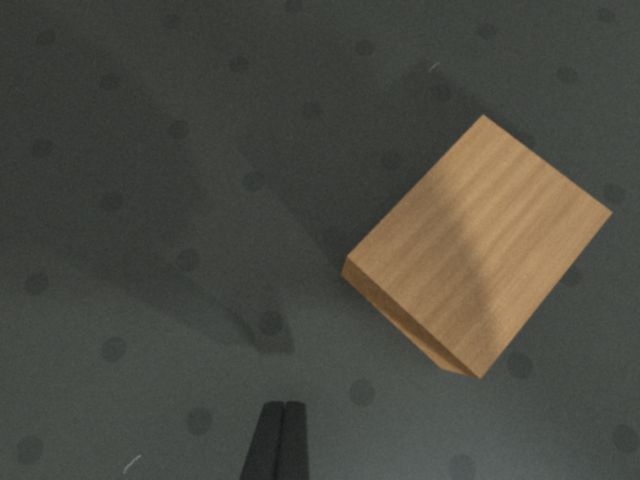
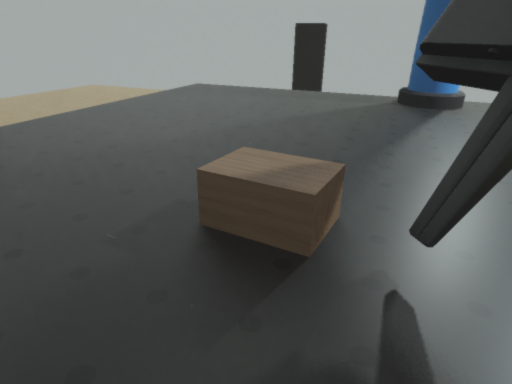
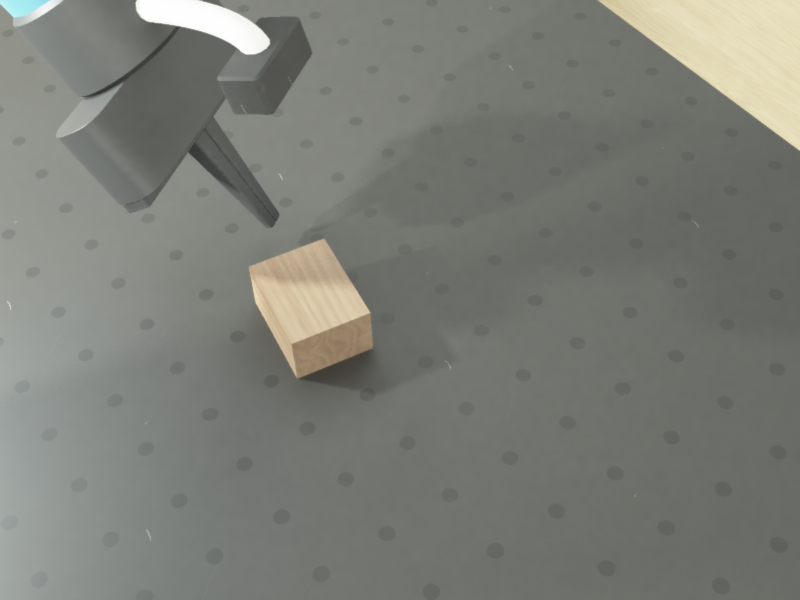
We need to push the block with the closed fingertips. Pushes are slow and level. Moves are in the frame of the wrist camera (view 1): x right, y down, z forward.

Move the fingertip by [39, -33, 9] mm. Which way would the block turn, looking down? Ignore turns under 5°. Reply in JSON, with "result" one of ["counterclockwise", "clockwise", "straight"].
{"result": "straight"}
